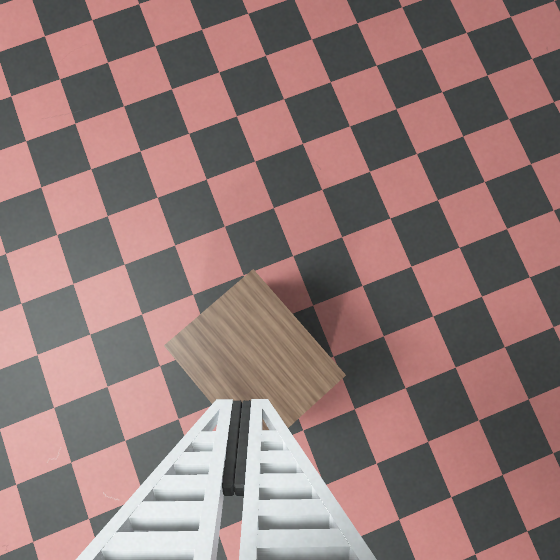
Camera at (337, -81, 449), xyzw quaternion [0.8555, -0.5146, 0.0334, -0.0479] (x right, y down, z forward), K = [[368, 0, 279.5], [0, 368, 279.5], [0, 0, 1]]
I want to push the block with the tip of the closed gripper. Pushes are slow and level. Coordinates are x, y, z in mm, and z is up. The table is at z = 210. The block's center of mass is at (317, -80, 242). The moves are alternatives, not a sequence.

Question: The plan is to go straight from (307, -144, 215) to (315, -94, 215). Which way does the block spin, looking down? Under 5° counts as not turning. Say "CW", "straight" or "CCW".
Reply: straight

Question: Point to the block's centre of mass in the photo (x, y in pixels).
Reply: (258, 354)

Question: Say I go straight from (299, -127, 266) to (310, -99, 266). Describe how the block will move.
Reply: It slides along with almost no turn.

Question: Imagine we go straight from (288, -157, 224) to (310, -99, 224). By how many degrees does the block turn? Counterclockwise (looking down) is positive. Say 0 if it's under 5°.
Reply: 0
